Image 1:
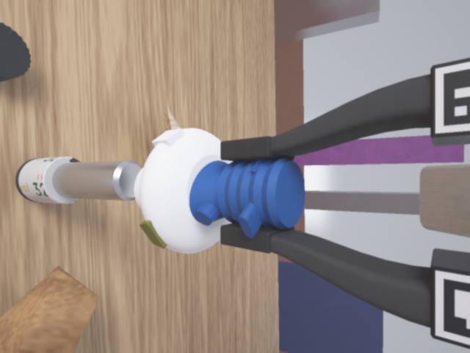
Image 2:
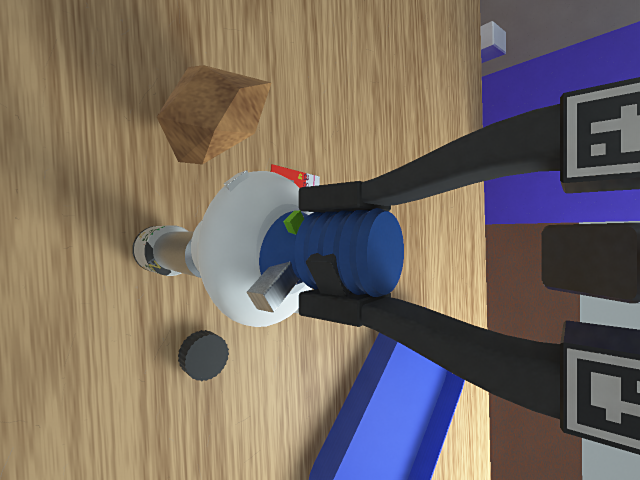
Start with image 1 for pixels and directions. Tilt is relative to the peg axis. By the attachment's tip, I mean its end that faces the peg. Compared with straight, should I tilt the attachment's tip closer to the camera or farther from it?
Closer to the camera.
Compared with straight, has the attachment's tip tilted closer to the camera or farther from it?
Farther from the camera.
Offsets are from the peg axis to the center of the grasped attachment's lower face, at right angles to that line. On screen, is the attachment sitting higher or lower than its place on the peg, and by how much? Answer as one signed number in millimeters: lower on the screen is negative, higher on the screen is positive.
-4 mm
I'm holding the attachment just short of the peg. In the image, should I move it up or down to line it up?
up
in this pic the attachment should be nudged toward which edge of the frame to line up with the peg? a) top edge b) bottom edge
a
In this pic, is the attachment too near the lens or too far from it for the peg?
Too far
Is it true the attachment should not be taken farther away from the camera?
Yes
